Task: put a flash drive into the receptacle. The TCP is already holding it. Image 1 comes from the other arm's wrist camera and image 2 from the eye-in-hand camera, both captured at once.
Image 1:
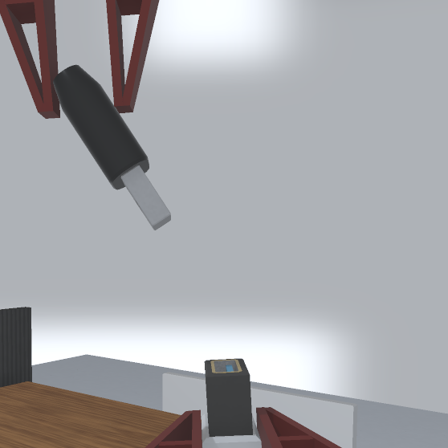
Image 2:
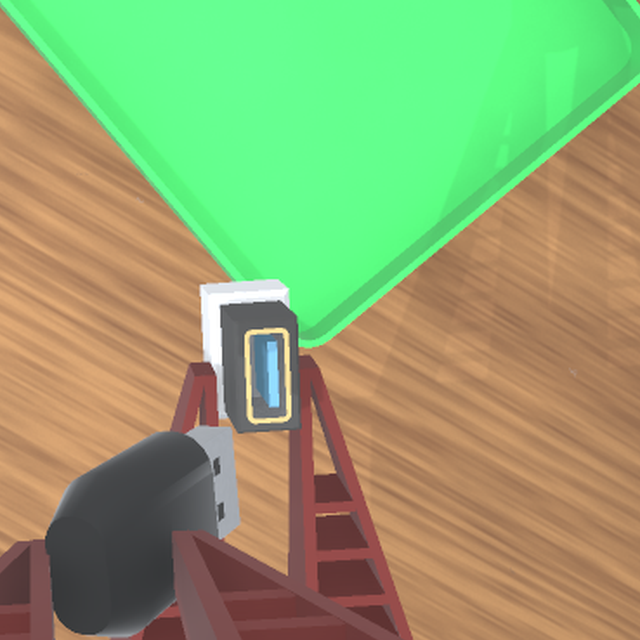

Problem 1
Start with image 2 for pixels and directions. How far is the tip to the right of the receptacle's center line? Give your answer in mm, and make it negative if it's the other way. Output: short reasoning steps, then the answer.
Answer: Tip at x=218, y=474, receptacle at x=267, y=376
Gap along the axis ≈ 31.9 mm
Pushed straight in, it lands at x=185, y=405
Its miss has a component of 80.8 px to the left
Scale that way ≈ 7.07 px/mm
Offset = 80.8 / 7.07 = 11.4 mm
=> -11.4
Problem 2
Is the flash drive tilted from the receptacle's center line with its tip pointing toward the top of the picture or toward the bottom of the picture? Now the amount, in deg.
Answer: 0°
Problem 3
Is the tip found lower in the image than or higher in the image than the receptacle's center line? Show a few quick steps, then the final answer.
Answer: Tip at x=218, y=474, receptacle at x=267, y=376
Gap along the axis ≈ 31.9 mm
Pushed straight in, it lands at x=185, y=405
Its miss has a component of 30.7 px toward the bottom of the picture
Scale that way ≈ 6.82 px/mm
Offset = 30.7 / 6.82 = 4.5 mm
=> lower
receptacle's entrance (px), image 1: x=225, y=366
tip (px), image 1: x=162, y=222
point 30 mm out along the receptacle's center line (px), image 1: x=218, y=229
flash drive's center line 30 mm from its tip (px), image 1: x=84, y=104
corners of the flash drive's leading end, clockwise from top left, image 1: x=152, y=226, x=171, y=214, x=171, y=219, x=154, y=231
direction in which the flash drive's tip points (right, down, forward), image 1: [0.55, 0.84, 0.00]
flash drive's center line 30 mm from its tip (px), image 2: x=106, y=555
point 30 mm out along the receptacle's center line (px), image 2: x=314, y=435
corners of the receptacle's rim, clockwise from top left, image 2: x=248, y=334, x=283, y=332, x=286, y=416, x=252, y=419
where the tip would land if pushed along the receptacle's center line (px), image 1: x=171, y=372
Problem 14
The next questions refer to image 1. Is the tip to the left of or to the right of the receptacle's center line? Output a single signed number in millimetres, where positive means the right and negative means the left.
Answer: -11.8
